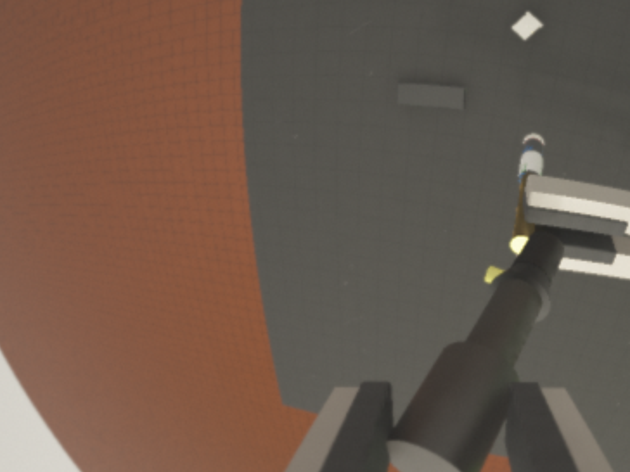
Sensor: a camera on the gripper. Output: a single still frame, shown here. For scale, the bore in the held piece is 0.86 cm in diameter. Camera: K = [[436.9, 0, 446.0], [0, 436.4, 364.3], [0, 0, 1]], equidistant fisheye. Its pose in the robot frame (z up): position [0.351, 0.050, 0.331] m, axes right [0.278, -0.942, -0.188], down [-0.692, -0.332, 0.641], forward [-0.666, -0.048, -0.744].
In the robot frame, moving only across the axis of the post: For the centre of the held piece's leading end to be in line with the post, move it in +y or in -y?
+y

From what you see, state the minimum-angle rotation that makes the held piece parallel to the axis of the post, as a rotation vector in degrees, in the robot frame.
[13, 4, 3]

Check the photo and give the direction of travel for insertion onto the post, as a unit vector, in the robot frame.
[0.19, 0.04, -0.98]

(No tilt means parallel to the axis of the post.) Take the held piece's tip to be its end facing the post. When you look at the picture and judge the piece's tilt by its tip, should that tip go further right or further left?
The tip should go further left.

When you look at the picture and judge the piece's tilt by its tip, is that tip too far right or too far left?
The tip is too far right.

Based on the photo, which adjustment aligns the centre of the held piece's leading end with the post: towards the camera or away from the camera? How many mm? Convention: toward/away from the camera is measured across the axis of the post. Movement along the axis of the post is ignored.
Away, 9.2 mm

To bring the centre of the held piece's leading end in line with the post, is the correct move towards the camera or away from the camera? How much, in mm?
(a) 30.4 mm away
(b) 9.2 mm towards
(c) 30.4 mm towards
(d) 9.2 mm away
d
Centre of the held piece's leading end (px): (545, 248)
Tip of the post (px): (521, 245)
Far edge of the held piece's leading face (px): (543, 264)
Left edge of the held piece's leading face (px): (526, 243)
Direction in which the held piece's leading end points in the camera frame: [0.43, -0.72, 0.55]
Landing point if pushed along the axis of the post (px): (546, 228)
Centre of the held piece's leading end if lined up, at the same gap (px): (519, 265)
